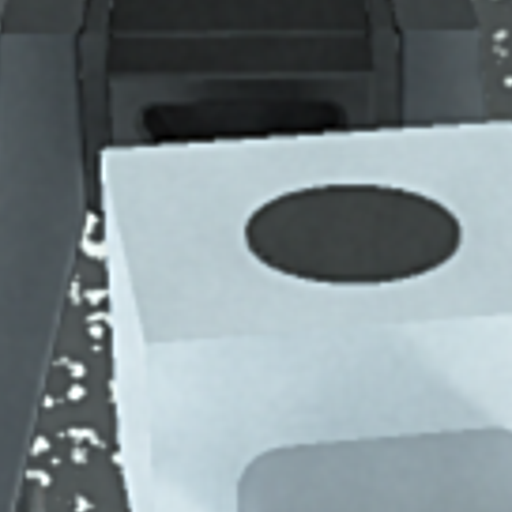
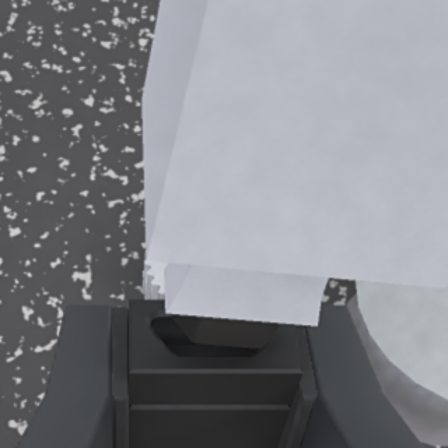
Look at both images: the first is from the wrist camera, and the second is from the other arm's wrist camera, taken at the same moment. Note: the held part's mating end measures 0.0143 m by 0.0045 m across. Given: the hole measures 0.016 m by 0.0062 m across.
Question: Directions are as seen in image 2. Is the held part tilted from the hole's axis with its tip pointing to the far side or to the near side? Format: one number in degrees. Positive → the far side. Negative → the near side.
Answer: -3.2

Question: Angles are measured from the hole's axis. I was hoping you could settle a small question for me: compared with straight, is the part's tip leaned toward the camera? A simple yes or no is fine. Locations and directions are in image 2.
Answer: Yes
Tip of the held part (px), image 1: (259, 157)
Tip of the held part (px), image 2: (226, 332)
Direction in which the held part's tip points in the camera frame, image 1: [-0.18, -0.57, 0.80]
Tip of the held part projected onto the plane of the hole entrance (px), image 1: (259, 151)

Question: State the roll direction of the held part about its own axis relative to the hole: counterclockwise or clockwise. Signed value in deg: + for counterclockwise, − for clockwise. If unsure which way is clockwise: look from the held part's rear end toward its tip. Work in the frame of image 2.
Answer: 0.0

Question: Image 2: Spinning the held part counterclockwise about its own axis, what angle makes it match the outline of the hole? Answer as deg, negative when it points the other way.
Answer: 0.0
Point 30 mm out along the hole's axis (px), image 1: (244, 324)
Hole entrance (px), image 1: (241, 143)
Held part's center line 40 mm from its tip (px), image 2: (336, 54)

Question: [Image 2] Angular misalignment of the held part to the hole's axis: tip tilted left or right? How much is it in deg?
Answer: Left, 7.3 degrees

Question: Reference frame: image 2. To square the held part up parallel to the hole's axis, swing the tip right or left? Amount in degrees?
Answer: Right, 7.3 degrees
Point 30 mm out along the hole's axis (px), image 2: (242, 152)
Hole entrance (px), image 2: (213, 333)

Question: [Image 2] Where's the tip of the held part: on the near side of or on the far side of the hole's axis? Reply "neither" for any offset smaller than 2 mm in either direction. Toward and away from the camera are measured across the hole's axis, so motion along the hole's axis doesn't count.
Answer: neither

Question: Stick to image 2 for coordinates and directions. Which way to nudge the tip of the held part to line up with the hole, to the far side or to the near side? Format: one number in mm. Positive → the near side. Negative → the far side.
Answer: -0.4
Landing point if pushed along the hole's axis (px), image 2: (225, 337)

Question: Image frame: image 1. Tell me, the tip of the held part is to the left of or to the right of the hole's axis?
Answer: Right
